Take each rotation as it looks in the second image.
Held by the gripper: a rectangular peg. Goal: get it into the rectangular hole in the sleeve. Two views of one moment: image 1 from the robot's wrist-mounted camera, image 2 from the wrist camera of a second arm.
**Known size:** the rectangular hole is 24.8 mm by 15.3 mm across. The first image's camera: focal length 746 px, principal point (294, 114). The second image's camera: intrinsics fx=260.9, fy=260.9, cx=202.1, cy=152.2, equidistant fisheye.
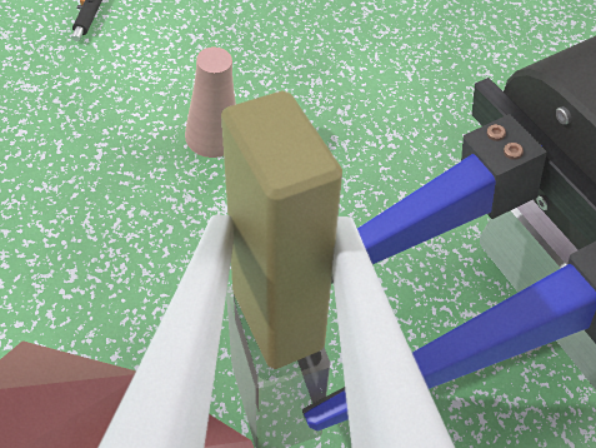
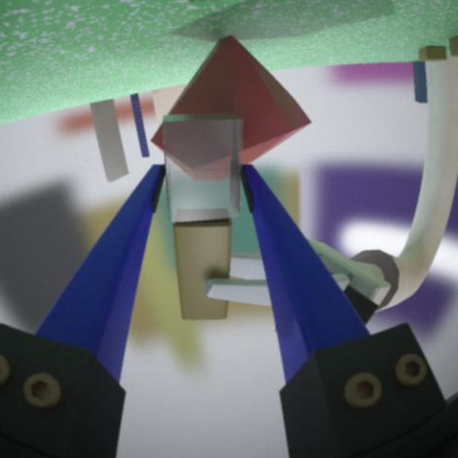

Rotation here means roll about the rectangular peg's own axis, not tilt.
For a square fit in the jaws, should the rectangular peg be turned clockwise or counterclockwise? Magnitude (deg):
Counterclockwise, 25°
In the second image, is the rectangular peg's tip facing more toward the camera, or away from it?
Toward
